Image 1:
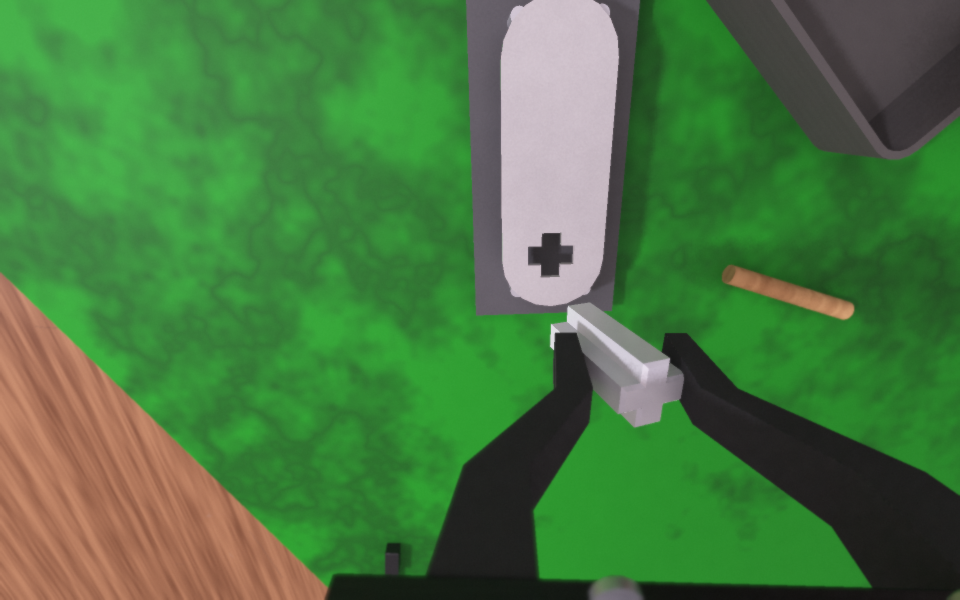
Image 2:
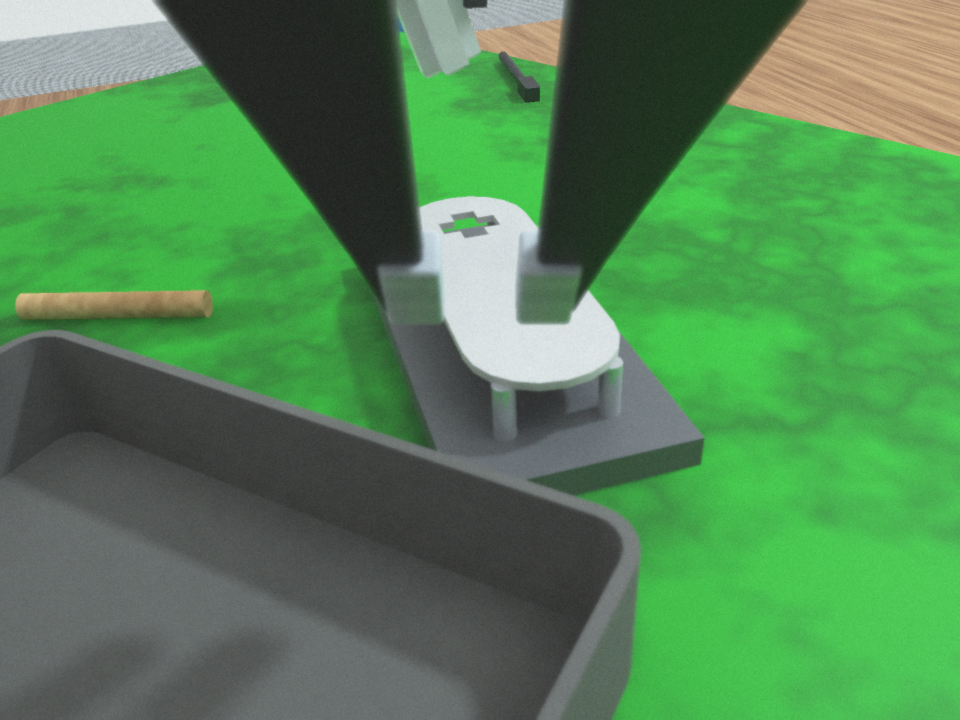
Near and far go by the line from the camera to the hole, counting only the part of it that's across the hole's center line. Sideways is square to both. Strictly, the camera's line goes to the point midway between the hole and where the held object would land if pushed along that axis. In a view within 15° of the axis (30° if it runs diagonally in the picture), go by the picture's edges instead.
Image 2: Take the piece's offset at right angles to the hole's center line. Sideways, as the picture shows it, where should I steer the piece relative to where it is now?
Further right
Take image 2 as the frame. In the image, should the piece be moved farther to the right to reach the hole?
Yes
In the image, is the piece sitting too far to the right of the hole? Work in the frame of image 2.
No
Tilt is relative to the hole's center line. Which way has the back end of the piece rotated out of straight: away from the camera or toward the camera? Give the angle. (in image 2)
Toward the camera, 4.0°
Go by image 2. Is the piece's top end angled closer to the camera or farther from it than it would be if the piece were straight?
It's angled closer to the camera.
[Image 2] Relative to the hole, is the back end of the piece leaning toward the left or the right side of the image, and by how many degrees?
Toward the left side, 16.5 degrees
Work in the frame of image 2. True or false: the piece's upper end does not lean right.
true
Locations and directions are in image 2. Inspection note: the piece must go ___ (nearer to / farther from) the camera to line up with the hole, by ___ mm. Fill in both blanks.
Nearer to, 7.9 mm
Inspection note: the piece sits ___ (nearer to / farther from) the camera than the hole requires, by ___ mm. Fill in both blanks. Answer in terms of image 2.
Farther from, 7.9 mm
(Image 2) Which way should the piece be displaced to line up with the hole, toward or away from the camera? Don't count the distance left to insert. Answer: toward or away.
toward
